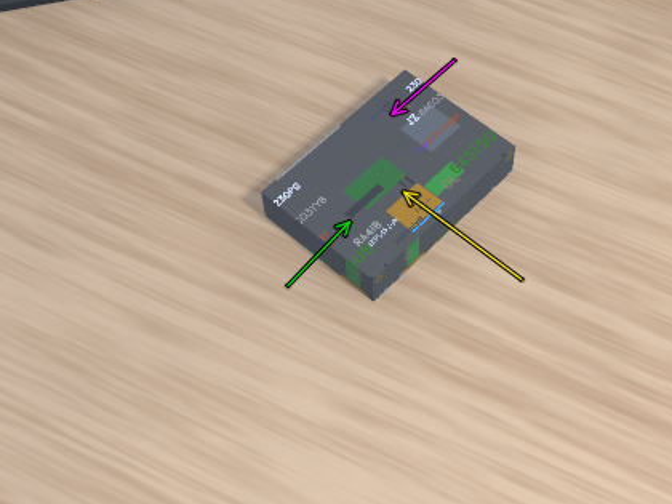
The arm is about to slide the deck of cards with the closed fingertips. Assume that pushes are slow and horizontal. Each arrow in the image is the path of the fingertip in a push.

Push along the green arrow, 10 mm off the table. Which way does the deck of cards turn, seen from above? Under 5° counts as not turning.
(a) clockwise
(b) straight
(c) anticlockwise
b
